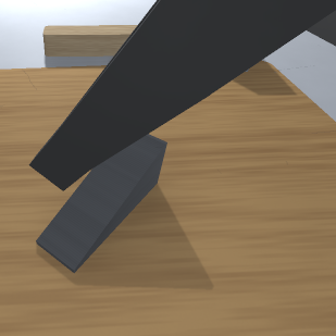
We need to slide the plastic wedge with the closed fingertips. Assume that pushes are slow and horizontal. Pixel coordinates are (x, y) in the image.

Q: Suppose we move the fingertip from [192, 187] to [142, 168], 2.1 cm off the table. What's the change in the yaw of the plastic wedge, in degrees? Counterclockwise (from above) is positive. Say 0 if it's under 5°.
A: 14
